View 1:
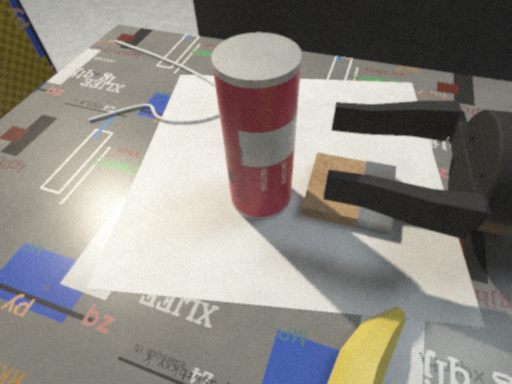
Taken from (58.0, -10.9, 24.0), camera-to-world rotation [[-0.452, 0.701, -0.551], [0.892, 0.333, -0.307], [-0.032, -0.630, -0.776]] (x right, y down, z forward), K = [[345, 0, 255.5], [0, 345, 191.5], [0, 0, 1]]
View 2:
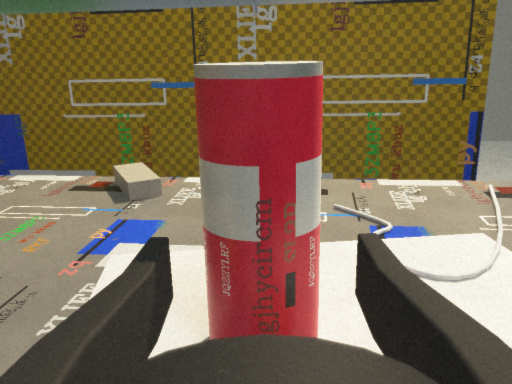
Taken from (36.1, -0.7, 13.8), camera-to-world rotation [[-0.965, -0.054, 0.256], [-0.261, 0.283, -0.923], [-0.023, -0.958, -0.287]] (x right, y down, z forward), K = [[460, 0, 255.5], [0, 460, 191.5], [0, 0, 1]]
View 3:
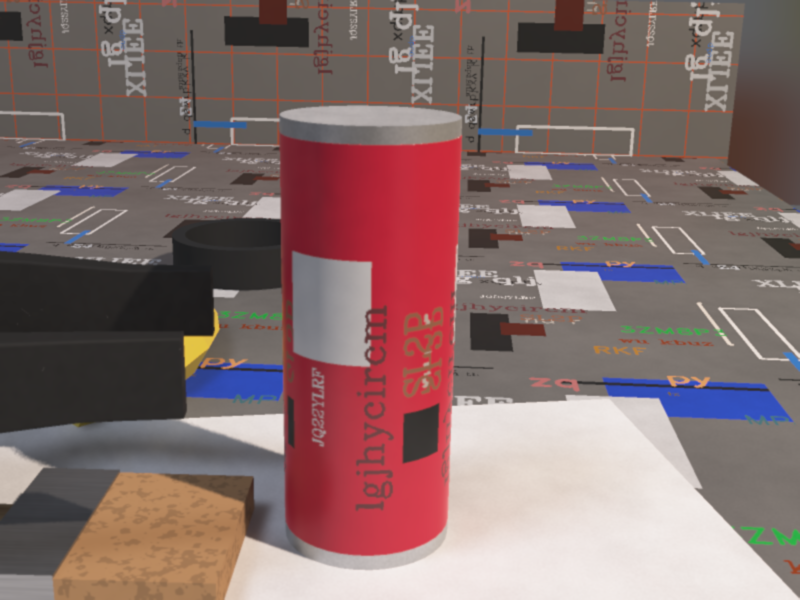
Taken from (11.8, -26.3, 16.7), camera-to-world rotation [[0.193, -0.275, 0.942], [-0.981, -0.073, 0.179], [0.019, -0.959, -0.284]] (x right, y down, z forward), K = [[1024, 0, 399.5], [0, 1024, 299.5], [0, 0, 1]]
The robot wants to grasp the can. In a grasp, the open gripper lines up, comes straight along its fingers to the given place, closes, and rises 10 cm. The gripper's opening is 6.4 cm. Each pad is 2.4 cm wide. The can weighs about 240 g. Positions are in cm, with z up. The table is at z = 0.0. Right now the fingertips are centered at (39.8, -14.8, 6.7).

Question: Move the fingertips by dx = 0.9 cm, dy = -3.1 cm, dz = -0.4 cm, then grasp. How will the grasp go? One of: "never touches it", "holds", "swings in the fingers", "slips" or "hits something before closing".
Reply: slips

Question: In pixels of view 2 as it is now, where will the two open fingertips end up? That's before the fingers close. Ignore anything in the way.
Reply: (184, 242) and (338, 239)

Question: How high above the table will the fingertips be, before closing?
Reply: 6.3 cm
